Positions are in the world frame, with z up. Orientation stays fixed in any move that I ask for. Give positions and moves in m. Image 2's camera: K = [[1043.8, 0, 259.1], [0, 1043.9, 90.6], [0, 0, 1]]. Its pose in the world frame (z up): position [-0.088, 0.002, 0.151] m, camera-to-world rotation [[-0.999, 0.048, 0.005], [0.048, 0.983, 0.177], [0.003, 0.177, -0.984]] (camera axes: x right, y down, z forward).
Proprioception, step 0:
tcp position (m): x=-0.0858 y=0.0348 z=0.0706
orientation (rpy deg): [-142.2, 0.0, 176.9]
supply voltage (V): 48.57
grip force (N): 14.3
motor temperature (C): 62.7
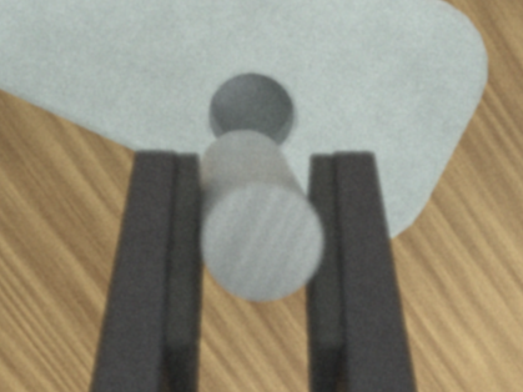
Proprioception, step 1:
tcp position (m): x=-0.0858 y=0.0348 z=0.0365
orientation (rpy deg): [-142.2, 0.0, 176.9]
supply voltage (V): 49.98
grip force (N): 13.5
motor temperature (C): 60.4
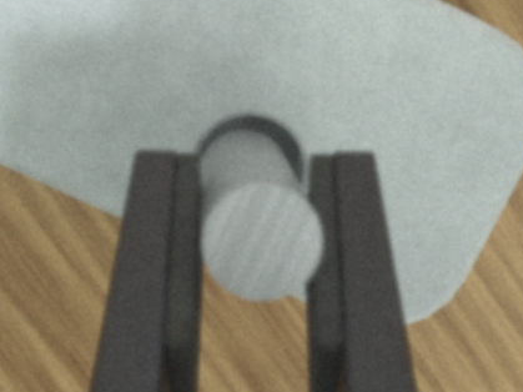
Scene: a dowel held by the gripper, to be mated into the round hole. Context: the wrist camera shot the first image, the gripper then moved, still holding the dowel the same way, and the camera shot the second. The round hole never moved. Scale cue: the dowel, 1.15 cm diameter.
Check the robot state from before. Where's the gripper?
x=-0.0858 y=0.0348 z=0.0365

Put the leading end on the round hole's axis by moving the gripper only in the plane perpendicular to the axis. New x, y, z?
x=-0.0867 y=0.0344 z=0.0365

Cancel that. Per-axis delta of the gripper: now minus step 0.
x=0.0000 y=0.0000 z=-0.0341
